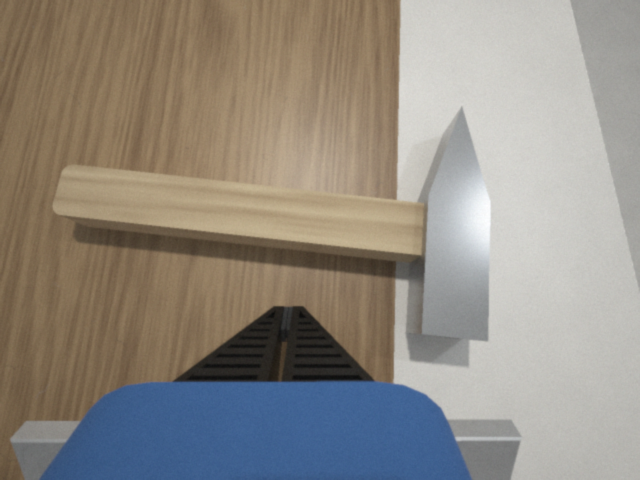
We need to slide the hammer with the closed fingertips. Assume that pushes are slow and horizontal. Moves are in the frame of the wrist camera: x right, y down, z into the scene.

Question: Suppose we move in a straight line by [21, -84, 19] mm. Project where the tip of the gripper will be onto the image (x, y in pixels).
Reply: [339, 117]

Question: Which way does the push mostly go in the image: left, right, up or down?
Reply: up

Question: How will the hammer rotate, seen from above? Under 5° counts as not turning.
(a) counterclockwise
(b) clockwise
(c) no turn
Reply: b

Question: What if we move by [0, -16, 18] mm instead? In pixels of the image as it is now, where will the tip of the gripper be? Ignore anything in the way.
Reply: [292, 269]

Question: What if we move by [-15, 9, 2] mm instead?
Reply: [252, 333]
